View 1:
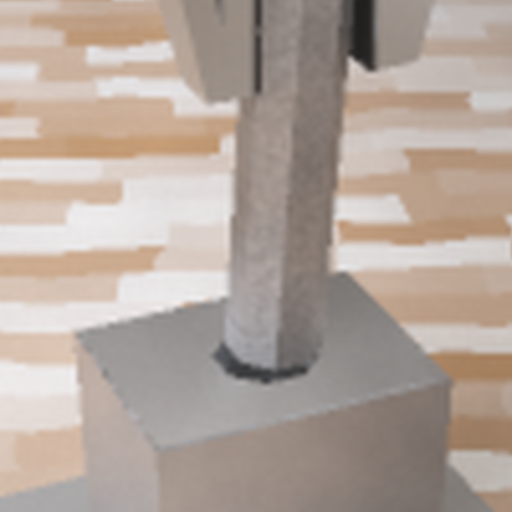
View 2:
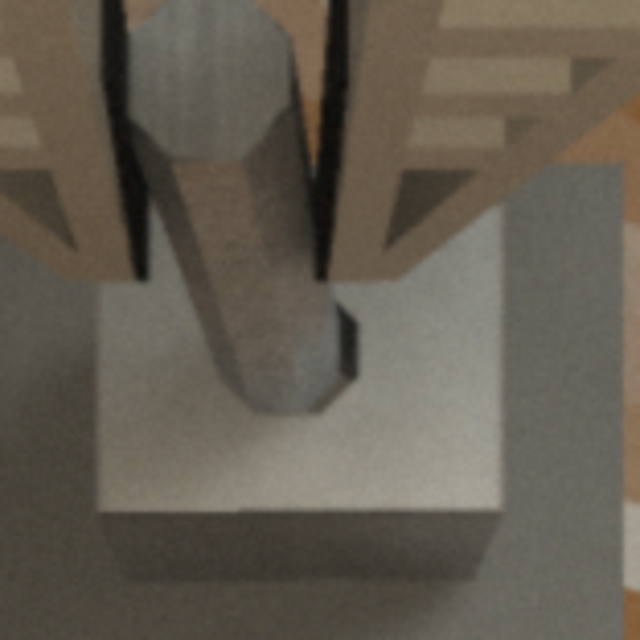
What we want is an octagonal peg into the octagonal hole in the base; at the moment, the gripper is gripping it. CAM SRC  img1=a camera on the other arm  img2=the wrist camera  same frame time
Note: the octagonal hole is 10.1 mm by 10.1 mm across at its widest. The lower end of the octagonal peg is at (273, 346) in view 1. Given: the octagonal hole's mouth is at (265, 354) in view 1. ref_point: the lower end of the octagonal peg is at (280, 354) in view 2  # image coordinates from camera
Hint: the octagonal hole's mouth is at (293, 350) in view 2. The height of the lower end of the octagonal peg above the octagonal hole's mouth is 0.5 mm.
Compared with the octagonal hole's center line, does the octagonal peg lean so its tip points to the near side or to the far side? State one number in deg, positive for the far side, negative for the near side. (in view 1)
-1
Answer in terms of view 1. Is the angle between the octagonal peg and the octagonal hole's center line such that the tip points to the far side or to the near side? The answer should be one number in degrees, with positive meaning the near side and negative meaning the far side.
1
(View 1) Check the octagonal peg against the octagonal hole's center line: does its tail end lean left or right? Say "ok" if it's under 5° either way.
ok
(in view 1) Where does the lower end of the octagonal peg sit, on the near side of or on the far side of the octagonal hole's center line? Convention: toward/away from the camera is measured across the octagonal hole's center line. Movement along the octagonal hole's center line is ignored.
Far side
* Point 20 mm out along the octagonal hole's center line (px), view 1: (265, 176)
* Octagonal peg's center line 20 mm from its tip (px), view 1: (286, 166)
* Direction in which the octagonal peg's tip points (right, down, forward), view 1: [-0.06, 0.81, 0.59]
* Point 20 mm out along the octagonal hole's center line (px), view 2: (292, 268)
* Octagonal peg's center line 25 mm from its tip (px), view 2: (251, 246)
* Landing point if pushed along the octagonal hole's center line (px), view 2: (280, 356)
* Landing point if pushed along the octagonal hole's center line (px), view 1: (273, 350)
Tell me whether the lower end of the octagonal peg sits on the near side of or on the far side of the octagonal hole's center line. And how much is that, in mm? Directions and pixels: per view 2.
0 mm
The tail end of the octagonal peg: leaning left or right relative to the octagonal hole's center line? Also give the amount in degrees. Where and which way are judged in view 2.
4° left
